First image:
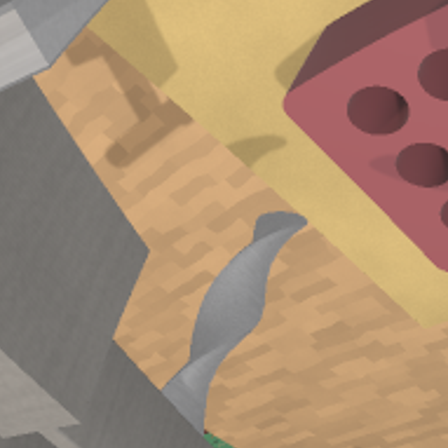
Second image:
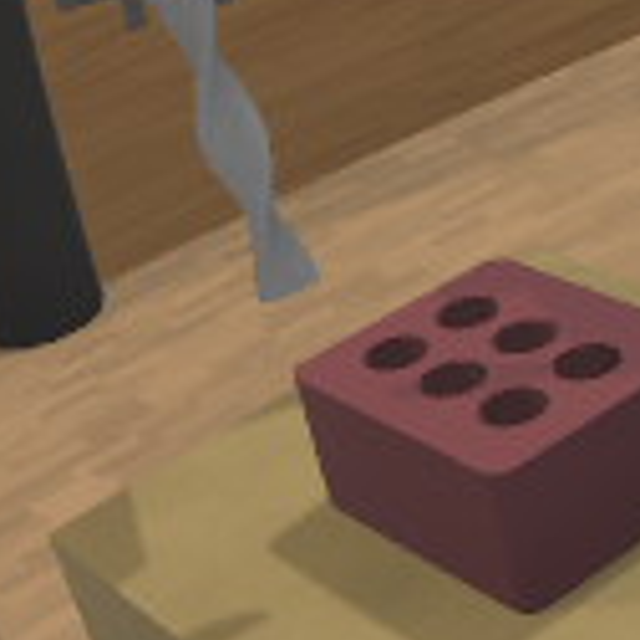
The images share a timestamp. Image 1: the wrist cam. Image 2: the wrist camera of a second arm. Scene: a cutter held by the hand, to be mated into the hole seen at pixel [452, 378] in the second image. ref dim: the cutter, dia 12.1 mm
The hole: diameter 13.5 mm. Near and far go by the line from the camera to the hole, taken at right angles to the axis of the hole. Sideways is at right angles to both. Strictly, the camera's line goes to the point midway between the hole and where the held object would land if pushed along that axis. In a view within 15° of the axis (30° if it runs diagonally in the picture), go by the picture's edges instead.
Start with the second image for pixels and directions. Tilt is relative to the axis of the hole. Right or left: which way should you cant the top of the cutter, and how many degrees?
Right, 7 degrees

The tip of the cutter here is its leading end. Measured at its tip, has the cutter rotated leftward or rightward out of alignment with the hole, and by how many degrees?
Rightward, 7°

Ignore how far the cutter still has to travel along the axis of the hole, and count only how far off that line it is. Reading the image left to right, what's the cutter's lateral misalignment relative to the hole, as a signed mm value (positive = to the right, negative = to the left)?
-25 mm

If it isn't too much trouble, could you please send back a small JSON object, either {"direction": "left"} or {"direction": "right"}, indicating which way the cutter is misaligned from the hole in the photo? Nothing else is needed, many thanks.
{"direction": "left"}

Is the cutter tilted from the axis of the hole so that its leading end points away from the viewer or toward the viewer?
Toward

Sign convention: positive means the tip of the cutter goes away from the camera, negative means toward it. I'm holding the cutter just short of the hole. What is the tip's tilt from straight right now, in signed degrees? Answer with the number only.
-3
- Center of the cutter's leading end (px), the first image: (281, 221)
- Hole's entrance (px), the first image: (425, 165)
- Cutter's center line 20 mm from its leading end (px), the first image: (241, 290)
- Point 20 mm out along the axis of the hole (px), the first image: (407, 225)
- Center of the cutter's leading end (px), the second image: (290, 290)
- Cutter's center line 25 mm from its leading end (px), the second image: (242, 165)
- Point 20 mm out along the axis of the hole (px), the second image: (430, 283)
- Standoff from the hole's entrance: 23 mm
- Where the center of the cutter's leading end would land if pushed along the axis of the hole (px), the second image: (319, 399)
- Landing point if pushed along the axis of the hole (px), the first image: (311, 151)

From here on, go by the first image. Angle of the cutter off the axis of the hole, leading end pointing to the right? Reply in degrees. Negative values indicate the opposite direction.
7
